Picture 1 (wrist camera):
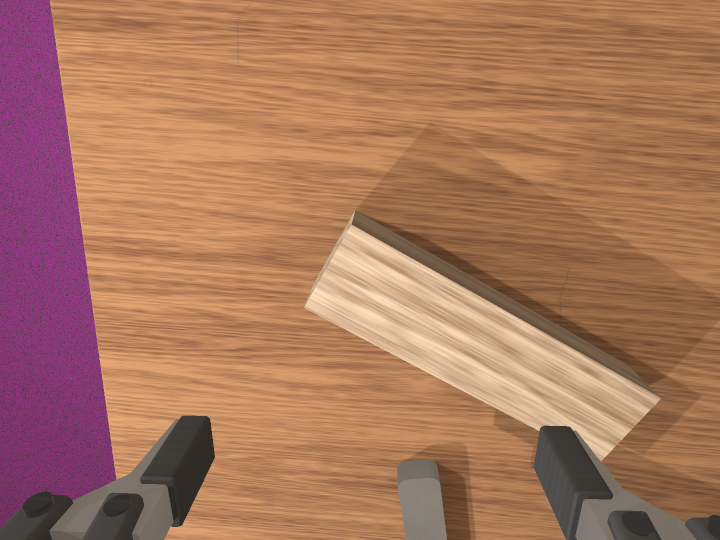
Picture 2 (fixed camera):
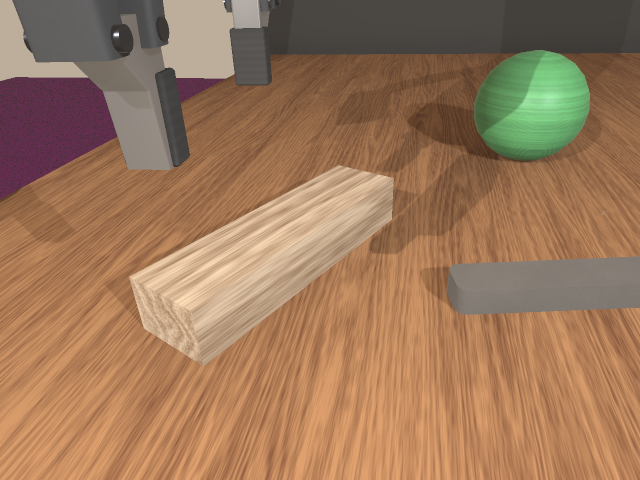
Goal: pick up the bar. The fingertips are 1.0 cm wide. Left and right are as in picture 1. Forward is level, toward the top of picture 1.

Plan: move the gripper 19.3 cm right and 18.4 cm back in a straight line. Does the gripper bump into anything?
No.
